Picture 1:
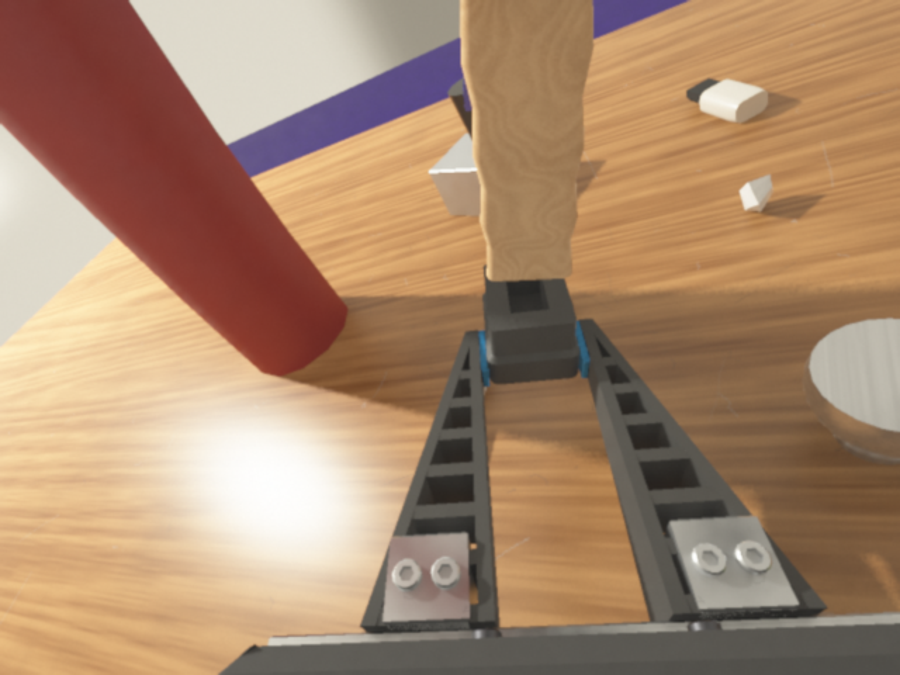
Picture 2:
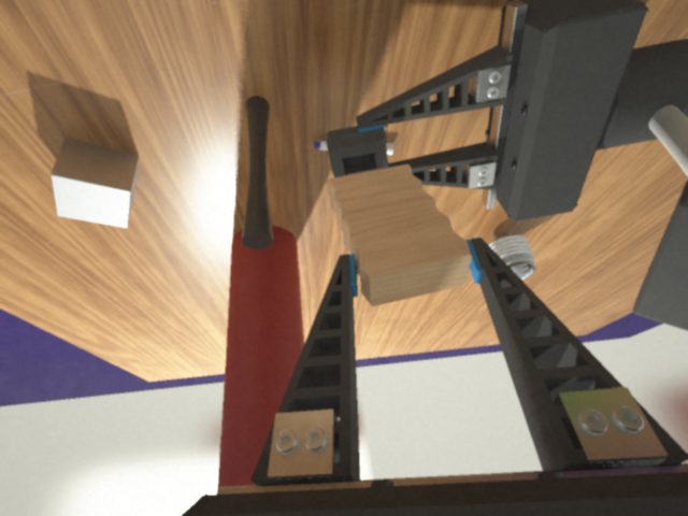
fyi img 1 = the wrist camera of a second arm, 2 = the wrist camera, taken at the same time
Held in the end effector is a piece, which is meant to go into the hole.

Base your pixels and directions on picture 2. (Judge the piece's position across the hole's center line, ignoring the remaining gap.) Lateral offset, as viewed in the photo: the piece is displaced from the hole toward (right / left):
Right
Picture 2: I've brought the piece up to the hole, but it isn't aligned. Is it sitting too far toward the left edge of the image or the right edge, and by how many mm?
The right edge, 2 mm
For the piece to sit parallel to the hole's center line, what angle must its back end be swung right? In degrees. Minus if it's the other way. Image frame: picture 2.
-10
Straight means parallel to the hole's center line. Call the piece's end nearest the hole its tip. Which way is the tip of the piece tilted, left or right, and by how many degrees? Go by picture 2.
Left, 10 degrees
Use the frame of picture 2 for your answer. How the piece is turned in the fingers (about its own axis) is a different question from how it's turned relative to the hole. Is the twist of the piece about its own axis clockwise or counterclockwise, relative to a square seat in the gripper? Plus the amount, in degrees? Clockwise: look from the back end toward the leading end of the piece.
Clockwise, 6°
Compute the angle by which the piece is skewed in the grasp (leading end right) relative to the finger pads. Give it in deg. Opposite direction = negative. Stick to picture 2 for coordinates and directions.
-13
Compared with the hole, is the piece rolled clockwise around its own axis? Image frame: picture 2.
Yes
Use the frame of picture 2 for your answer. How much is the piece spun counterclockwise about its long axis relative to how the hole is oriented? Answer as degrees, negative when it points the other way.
-6
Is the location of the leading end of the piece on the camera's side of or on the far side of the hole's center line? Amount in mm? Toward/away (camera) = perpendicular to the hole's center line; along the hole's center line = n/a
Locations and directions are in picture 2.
Camera's side, 1 mm
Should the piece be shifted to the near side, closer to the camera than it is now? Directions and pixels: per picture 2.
No
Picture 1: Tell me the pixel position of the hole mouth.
(526, 290)
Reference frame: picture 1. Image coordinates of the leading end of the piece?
(527, 242)
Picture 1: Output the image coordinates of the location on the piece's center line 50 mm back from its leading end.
(524, 51)
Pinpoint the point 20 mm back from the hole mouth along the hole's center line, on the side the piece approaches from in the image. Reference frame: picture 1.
(523, 234)
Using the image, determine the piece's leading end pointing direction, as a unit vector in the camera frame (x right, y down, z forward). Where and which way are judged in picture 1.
[0.15, 0.58, 0.80]
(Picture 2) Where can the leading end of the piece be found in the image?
(365, 178)
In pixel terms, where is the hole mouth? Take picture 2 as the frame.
(359, 164)
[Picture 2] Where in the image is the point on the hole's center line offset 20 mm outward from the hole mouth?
(362, 182)
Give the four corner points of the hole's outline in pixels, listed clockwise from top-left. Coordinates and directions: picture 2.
(341, 158), (375, 152), (376, 169), (344, 175)
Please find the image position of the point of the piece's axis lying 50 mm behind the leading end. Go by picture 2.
(393, 232)
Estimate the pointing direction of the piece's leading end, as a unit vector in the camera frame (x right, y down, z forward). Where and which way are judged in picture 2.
[-0.23, -0.67, 0.71]
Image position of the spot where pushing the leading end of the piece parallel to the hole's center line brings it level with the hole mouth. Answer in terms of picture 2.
(362, 162)
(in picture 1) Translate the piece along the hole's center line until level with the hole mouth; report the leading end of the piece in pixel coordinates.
(529, 293)
